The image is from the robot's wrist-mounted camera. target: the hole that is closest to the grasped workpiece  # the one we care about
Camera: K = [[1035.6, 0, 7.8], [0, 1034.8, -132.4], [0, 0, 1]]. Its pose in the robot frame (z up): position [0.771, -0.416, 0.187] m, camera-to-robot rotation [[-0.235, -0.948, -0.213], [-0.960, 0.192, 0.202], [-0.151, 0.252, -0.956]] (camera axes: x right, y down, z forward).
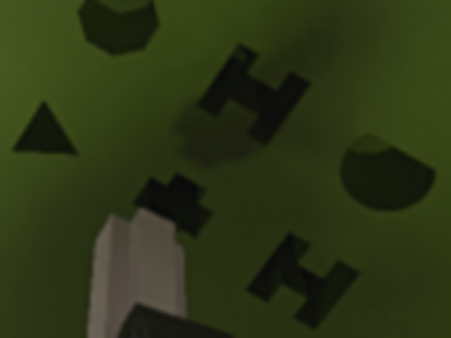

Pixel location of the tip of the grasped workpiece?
[139, 244]
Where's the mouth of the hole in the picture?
[173, 208]
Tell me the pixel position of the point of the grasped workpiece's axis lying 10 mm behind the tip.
[138, 293]
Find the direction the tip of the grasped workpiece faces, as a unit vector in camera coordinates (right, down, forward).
[0.14, -0.32, 0.94]
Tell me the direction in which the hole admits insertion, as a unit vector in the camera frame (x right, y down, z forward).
[0.15, -0.25, 0.96]
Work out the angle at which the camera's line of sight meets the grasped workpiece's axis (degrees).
39°
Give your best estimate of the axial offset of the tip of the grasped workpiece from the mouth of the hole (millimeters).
17.9 mm
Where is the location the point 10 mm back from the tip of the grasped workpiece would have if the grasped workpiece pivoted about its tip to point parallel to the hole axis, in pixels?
[137, 288]
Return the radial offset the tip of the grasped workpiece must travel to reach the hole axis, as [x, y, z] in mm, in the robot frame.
[-6.1, -3.8, 0.0]
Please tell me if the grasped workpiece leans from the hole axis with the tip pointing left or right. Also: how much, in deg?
Left, 1°
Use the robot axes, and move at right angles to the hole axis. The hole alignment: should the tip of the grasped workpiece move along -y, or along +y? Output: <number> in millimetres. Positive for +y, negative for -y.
-3.8
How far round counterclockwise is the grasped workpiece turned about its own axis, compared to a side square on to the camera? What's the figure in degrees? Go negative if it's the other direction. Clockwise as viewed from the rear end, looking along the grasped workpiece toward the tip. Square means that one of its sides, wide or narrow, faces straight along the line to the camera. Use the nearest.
-25
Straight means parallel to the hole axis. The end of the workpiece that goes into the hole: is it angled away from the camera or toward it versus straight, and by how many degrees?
Toward the camera, 4°
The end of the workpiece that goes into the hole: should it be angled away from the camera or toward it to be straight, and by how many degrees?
Away from the camera, 4°
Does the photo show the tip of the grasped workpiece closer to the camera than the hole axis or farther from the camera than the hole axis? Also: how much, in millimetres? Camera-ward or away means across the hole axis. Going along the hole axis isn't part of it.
Closer, 5.1 mm
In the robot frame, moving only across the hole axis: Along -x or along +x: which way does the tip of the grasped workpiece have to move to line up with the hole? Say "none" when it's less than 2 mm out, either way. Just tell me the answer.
-x
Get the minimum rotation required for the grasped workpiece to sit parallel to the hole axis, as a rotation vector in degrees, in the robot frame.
[0, 4, 0]
